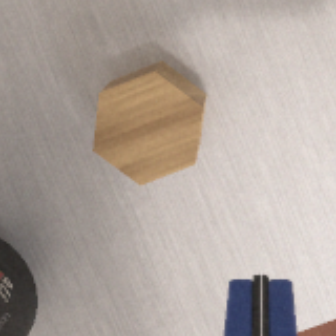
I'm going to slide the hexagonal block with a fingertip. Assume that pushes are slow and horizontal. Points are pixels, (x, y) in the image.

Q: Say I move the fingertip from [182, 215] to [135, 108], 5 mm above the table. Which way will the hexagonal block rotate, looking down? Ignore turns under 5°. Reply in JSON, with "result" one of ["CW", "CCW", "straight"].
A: {"result": "CW"}
